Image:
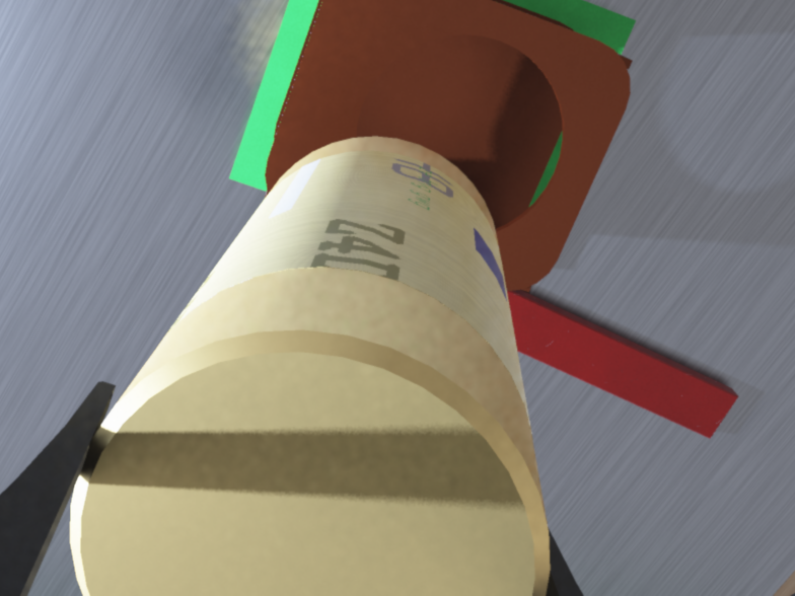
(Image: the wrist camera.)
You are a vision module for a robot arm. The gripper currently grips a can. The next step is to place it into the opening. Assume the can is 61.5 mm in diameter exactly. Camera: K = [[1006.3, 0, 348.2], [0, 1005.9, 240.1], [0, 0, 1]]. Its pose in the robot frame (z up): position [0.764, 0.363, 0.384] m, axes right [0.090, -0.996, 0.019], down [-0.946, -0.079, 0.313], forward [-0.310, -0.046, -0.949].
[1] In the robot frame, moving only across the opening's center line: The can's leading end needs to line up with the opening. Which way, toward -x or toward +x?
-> +x
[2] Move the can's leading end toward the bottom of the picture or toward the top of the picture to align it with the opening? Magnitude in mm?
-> Up, 13 mm
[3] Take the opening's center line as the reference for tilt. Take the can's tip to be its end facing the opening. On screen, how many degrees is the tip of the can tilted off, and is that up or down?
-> 2°, down
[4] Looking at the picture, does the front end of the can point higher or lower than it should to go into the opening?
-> lower
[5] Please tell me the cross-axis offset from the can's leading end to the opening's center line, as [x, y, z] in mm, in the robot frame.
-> [16.1, -28.6, 0.0]
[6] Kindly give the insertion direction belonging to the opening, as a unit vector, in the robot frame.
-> [0.00, 0.00, -1.00]
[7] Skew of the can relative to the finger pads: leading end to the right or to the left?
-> Right
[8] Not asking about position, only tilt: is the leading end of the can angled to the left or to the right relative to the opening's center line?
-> Right
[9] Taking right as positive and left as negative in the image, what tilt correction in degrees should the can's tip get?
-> -6°
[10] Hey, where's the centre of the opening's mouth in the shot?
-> [460, 140]
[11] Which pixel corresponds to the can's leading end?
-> [375, 255]
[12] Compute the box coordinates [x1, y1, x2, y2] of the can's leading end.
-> [262, 143, 490, 361]
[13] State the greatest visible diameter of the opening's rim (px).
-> 211 px
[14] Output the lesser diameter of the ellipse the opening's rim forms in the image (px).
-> 201 px
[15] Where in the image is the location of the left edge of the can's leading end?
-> [262, 252]
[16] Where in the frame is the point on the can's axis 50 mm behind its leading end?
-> [358, 327]
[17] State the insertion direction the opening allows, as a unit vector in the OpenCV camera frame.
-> [-0.02, -0.31, 0.95]
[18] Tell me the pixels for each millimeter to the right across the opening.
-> 3.2
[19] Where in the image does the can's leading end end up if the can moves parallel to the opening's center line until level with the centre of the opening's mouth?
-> [365, 182]
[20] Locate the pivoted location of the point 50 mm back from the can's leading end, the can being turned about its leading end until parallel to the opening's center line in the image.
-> [385, 335]
